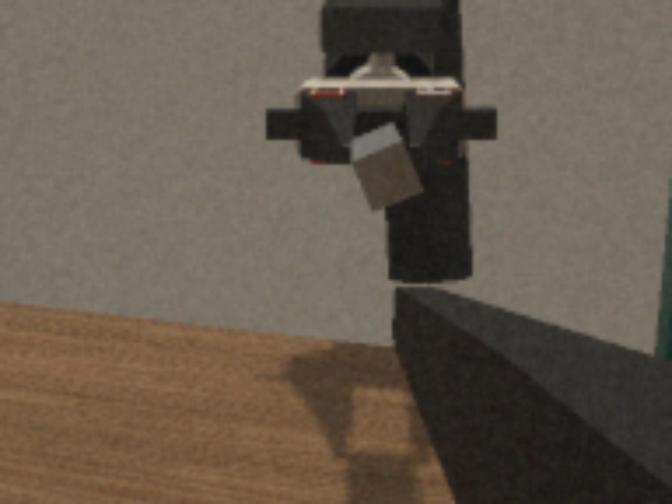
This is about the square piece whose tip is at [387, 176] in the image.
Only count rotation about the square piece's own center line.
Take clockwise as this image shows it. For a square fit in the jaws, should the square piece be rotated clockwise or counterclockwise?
clockwise
